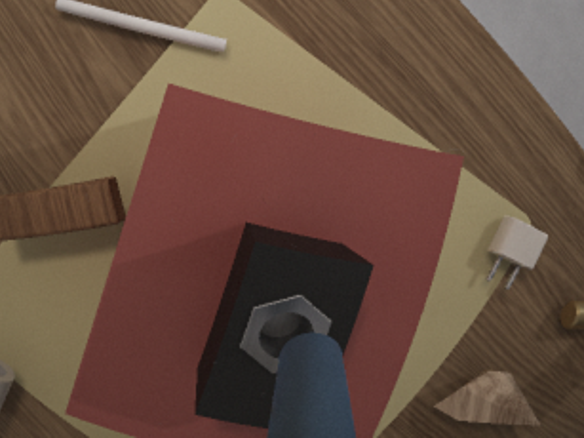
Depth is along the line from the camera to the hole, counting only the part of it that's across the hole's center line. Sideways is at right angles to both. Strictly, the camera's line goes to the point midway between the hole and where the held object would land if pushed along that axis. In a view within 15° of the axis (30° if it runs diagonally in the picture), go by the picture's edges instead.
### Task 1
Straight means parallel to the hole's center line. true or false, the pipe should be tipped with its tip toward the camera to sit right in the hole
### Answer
true
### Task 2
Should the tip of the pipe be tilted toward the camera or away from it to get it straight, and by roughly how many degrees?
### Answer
Toward the camera, 4.3°
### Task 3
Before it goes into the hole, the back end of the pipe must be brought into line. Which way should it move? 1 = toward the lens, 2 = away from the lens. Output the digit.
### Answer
2
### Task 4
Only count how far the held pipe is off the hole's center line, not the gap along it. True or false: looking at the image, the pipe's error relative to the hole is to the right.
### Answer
True
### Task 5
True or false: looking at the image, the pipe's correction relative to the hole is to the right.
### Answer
False
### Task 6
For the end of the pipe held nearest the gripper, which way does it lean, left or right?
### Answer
left
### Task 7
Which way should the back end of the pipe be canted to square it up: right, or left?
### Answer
It should be canted right.
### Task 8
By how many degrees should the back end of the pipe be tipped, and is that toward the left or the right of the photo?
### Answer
9.6°, toward the right.
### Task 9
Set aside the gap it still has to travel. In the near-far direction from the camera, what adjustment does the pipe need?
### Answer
Move it farther from the camera.
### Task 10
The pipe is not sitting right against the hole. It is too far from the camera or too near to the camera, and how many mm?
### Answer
Too near to the camera, by 3.5 mm.
